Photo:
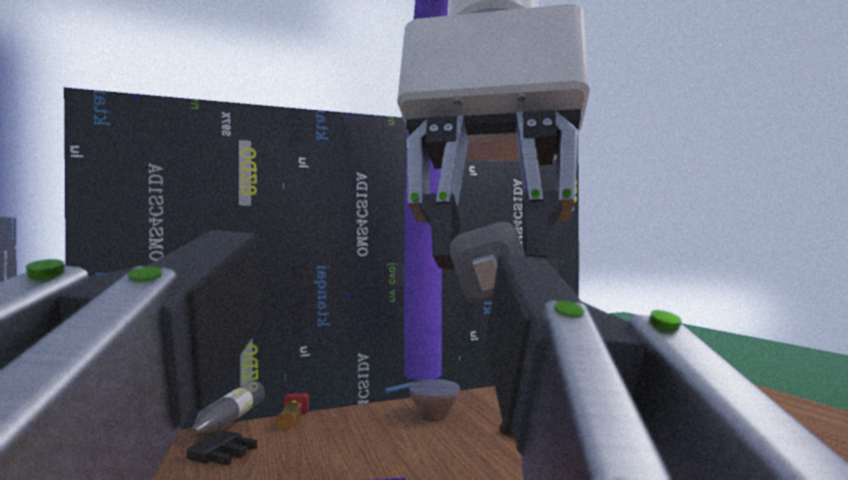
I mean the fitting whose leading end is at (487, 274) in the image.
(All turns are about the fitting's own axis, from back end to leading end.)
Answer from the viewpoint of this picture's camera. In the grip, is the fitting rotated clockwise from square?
No

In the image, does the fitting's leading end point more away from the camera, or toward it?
Toward

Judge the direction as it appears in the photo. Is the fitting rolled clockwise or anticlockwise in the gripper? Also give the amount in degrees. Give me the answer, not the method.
Anticlockwise, 16.9°

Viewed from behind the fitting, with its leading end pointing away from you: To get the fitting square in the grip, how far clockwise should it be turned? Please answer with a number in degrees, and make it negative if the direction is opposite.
-16.9

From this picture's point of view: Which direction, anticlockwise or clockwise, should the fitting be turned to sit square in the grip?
Clockwise
